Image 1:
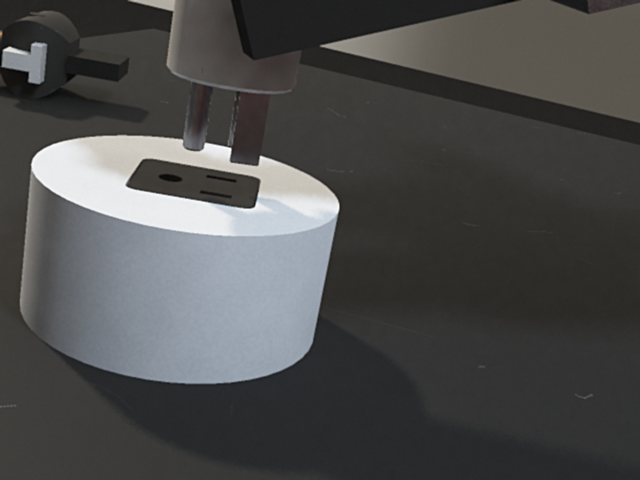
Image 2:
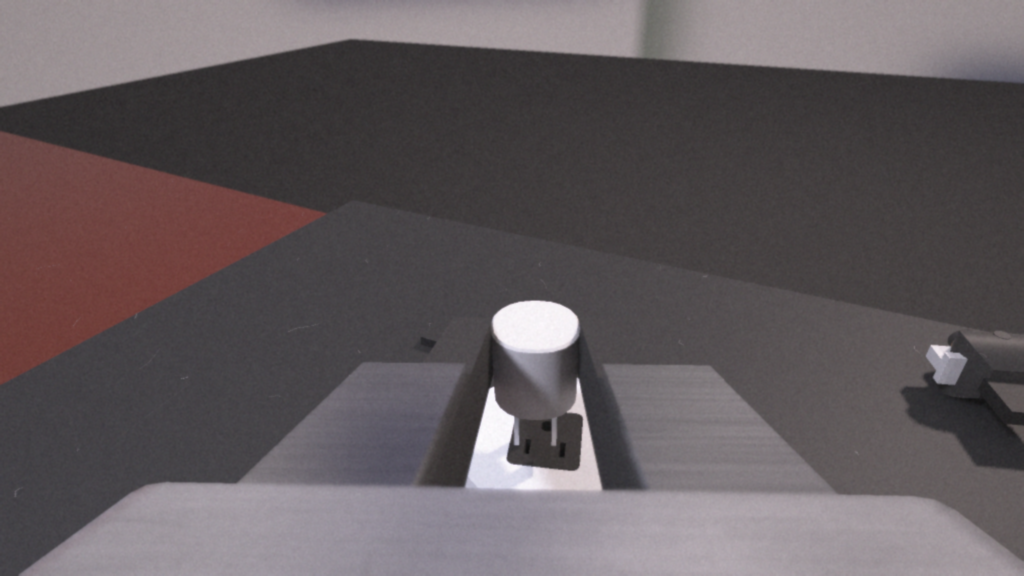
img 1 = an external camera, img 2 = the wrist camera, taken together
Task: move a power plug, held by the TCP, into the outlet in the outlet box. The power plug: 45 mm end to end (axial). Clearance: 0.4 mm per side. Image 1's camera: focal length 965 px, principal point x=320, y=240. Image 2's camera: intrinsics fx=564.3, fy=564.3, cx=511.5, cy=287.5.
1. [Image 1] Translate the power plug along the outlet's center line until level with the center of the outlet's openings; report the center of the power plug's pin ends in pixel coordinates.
x=214, y=190
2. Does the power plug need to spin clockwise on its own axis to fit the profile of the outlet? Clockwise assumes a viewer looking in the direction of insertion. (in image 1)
Yes
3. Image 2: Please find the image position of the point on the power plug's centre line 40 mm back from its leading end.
x=535, y=337
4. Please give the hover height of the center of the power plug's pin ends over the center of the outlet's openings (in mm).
8.7 mm
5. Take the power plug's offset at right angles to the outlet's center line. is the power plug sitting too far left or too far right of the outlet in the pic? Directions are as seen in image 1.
too far right
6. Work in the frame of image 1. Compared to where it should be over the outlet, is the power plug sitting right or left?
right
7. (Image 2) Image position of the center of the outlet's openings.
x=546, y=437
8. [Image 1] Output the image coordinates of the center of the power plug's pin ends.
x=219, y=152
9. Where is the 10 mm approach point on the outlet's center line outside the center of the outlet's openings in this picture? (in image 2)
x=546, y=417
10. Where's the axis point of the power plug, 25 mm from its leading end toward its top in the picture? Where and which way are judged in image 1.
x=236, y=39
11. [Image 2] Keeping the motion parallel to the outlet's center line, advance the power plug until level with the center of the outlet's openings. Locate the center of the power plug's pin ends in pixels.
x=535, y=445
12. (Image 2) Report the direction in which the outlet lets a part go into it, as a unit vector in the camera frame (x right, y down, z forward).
[0.02, 0.85, 0.52]
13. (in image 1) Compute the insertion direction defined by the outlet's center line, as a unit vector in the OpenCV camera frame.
[-0.18, 0.93, 0.33]
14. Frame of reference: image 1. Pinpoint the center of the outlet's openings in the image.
x=196, y=182
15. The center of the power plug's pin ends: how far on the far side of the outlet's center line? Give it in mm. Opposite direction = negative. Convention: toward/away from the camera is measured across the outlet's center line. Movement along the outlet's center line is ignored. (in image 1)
-3.7
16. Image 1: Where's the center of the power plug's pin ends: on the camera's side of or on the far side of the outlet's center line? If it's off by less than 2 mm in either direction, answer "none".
Camera's side
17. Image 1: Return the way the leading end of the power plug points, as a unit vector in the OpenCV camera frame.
[-0.18, 0.93, 0.33]
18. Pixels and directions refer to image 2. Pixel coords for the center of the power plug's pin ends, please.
x=535, y=428
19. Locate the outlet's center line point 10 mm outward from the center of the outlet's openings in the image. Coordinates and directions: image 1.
x=202, y=140
